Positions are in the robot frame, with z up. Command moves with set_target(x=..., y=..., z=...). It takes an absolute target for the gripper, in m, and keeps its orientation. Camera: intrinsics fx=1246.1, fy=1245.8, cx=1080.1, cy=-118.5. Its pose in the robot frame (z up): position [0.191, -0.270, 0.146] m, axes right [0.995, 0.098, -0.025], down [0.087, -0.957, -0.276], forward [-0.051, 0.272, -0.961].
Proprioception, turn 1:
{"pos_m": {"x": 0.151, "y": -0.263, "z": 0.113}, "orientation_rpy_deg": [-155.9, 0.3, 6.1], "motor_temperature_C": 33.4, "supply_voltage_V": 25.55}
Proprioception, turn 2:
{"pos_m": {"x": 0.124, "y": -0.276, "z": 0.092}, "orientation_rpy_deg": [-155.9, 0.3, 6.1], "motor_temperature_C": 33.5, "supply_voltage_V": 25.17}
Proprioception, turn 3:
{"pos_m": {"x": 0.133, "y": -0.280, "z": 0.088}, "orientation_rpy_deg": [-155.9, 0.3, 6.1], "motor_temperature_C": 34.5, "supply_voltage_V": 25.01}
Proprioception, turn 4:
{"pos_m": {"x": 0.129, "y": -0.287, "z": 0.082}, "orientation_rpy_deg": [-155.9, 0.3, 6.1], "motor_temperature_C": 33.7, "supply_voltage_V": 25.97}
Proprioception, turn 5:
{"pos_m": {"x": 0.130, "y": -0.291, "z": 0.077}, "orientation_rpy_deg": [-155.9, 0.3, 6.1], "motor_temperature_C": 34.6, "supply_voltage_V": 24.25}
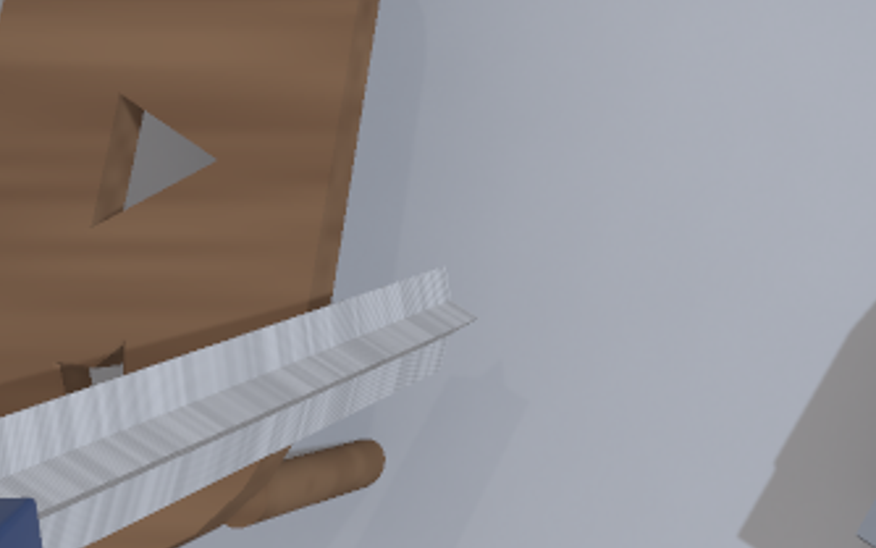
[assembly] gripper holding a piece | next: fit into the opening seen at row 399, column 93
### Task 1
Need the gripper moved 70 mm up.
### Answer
set_target(x=0.130, y=-0.291, z=0.147)
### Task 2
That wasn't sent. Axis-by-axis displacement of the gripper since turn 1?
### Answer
{"x": -0.021, "y": -0.028, "z": -0.036}
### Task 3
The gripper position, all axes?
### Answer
{"x": 0.130, "y": -0.291, "z": 0.077}
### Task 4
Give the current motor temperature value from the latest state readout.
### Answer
34.6 C
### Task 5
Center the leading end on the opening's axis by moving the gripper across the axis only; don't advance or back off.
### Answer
set_target(x=0.098, y=-0.302, z=0.077)
